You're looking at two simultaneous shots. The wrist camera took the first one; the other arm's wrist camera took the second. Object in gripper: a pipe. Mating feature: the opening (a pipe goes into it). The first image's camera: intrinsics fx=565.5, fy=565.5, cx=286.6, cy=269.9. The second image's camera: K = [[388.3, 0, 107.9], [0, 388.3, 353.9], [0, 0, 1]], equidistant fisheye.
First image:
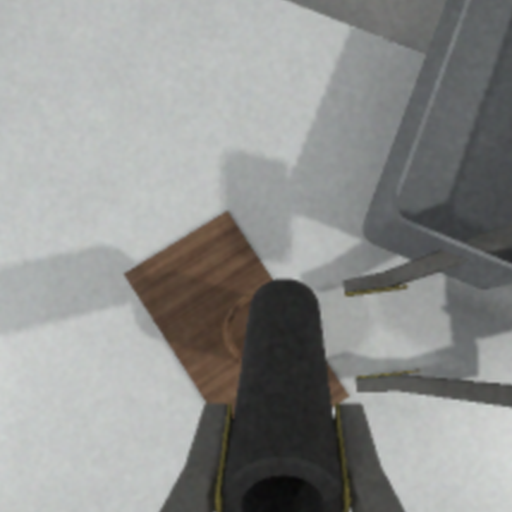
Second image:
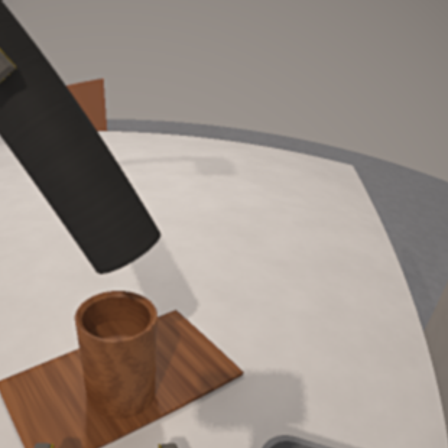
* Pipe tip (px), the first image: (284, 310)
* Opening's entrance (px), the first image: (264, 329)
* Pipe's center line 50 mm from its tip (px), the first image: (284, 371)
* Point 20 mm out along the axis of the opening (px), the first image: (268, 328)
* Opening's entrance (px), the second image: (115, 313)
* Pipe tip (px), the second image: (127, 251)
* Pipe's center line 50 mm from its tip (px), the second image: (58, 146)
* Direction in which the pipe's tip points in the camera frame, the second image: [0.53, 0.71, 0.46]
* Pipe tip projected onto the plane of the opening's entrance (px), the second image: (130, 320)
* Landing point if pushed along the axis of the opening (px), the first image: (275, 315)

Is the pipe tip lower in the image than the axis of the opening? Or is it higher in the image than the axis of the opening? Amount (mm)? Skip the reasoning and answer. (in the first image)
Higher, 7.1 mm

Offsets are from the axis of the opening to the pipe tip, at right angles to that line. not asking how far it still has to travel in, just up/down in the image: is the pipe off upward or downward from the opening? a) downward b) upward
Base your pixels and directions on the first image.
b

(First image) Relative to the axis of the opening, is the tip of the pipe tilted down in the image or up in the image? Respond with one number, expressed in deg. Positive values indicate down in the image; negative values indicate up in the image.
-29

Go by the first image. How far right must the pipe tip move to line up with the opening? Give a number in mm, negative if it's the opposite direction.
-5.3

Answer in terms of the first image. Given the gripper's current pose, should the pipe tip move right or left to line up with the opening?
Left

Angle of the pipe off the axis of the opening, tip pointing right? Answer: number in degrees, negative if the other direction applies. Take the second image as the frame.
28
